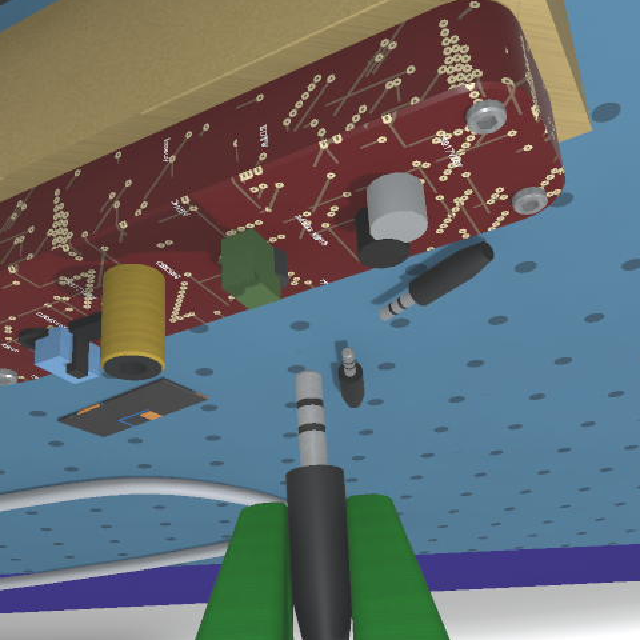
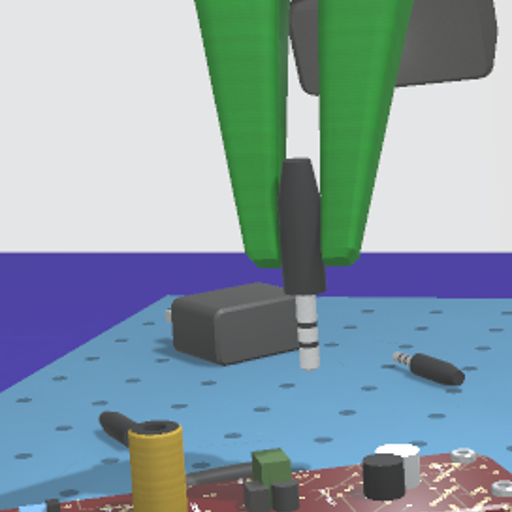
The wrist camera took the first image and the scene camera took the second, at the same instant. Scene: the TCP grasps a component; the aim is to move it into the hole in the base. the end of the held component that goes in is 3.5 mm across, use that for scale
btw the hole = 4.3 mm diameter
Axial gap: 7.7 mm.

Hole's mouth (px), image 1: (132, 368)
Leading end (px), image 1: (308, 373)
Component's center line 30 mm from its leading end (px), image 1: (323, 598)
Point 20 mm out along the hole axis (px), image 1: (131, 497)
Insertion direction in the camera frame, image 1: [-0.06, -0.93, 0.37]
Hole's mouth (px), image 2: (154, 427)
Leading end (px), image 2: (310, 368)
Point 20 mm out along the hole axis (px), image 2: (147, 314)
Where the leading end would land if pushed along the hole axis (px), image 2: (312, 412)
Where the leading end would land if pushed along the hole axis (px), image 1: (304, 322)
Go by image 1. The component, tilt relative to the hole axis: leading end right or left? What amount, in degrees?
Left, 0.3°
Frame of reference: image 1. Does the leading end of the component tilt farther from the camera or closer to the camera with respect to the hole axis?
Closer
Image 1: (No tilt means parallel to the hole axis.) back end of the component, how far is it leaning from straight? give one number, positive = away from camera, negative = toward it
+2.0°
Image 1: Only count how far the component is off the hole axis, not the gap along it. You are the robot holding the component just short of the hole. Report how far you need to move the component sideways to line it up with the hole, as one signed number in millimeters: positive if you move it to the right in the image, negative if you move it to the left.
-24.5 mm
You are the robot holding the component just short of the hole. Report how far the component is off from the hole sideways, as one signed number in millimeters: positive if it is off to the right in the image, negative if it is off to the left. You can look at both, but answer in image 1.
+24.5 mm
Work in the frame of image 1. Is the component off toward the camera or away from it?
toward
